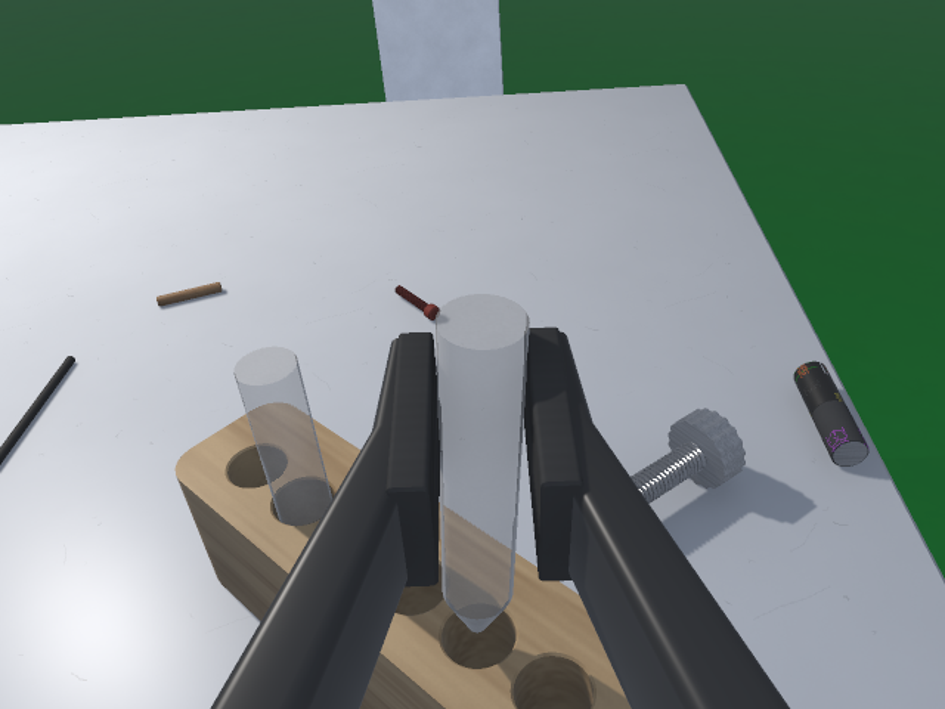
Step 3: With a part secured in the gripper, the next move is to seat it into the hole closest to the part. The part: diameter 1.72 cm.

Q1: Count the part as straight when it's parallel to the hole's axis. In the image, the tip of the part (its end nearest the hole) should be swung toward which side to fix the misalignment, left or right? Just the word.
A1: right
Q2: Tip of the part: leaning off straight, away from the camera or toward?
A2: Away
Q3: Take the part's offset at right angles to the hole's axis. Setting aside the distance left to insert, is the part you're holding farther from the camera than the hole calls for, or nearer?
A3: Nearer
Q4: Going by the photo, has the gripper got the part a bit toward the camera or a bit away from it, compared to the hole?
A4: A bit toward the camera, 1.0 mm.
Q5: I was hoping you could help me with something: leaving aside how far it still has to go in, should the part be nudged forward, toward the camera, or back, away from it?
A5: back
